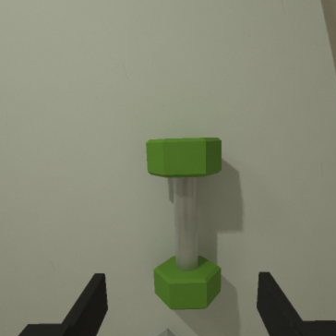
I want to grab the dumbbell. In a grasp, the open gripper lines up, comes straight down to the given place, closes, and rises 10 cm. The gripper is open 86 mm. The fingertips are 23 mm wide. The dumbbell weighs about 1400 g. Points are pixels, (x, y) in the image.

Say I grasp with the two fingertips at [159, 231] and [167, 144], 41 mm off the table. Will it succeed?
No
